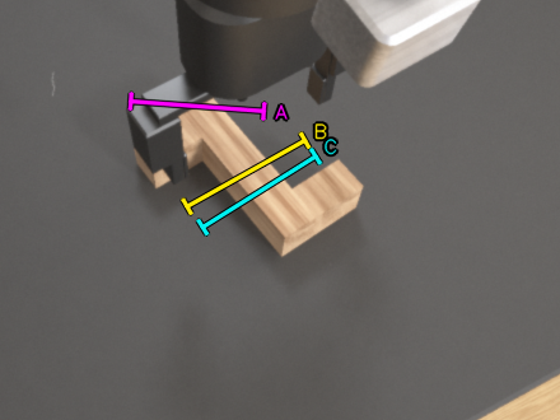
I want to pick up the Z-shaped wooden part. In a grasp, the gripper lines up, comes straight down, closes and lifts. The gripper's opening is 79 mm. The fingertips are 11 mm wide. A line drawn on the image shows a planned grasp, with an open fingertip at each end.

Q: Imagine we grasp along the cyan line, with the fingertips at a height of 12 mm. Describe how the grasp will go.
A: It's held firmly, and lifts cleanly.
